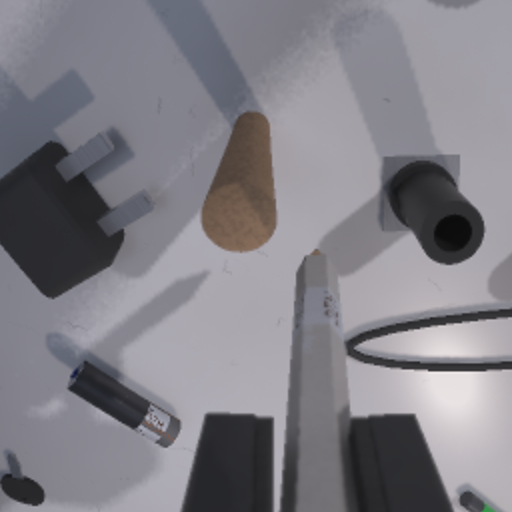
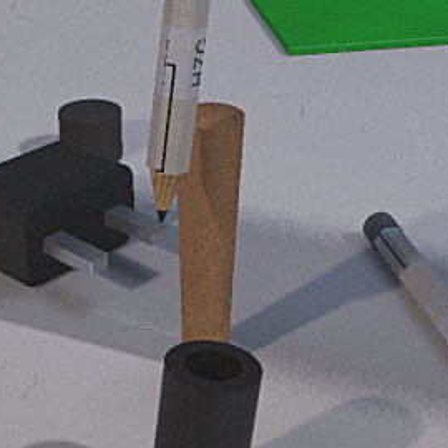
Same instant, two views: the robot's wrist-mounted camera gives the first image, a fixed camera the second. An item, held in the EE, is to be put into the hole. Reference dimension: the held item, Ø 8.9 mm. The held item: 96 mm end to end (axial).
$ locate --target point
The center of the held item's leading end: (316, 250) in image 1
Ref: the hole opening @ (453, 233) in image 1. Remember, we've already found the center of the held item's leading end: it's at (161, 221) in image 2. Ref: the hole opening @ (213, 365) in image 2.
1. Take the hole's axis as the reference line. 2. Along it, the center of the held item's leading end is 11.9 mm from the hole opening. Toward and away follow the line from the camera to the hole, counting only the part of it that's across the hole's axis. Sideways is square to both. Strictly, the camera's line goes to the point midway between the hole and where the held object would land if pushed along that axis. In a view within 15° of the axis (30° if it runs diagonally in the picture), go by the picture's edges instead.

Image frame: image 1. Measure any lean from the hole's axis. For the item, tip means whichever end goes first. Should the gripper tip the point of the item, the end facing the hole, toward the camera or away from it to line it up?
Toward the camera
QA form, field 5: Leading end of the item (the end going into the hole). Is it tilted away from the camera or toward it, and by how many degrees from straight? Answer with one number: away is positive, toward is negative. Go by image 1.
3°
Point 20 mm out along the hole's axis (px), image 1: (477, 265)
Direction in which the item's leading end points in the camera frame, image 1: [0.06, -0.43, 0.90]
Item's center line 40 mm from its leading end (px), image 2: (183, 31)
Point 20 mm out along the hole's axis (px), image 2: (226, 270)
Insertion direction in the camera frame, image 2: [-0.06, 0.89, 0.46]
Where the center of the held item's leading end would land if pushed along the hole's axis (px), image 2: (155, 272)
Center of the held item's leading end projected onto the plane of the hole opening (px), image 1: (313, 232)
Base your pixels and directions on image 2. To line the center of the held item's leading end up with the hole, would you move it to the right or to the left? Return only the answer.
Right
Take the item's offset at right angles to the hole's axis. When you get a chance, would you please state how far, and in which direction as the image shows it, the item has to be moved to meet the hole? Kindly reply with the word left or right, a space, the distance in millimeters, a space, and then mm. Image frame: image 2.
right 13.5 mm
